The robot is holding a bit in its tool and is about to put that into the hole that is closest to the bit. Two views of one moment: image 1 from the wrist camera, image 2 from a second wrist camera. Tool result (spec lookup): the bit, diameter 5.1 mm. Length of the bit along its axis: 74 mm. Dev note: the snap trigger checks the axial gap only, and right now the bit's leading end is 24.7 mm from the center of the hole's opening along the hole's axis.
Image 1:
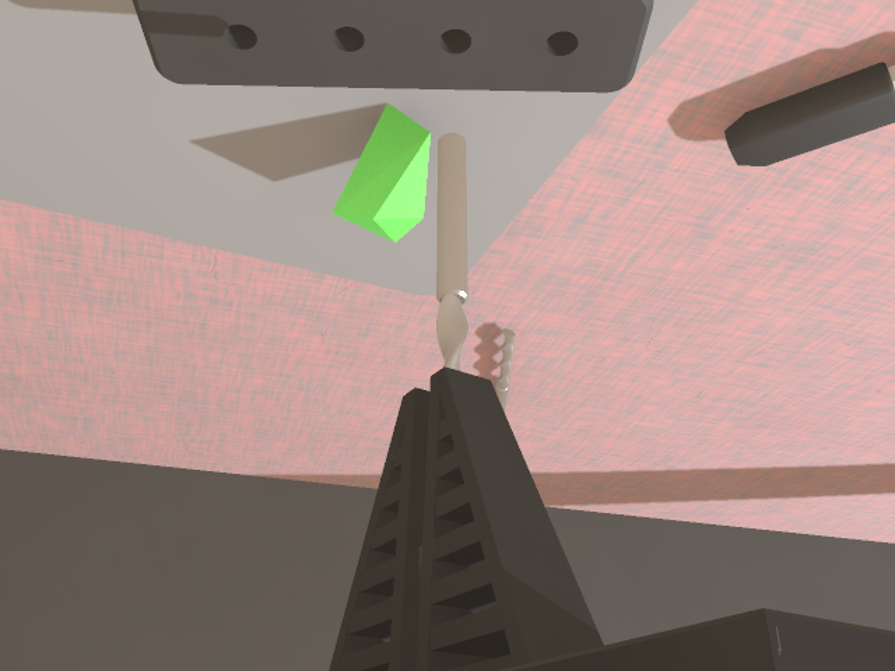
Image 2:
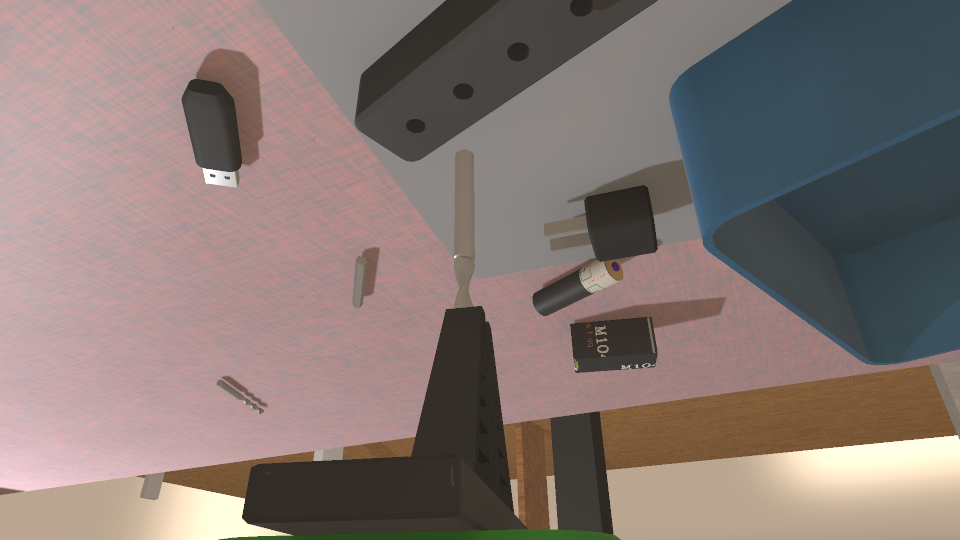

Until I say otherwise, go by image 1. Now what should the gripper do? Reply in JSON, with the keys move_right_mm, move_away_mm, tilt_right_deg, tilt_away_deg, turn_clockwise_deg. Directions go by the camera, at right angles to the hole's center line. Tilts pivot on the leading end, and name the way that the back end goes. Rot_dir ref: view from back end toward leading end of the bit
{"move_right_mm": 0.7, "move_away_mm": -0.2, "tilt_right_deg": 0, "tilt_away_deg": 0, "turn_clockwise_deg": 0}
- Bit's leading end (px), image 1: [452, 140]
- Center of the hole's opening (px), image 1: [455, 41]
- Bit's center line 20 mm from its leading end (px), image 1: [452, 232]
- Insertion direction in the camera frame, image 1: [0.00, -0.86, 0.50]
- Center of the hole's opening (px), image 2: [463, 91]
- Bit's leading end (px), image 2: [464, 154]
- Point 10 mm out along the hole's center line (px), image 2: [463, 116]
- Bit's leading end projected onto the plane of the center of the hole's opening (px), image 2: [464, 90]
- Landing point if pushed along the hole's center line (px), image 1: [451, 42]
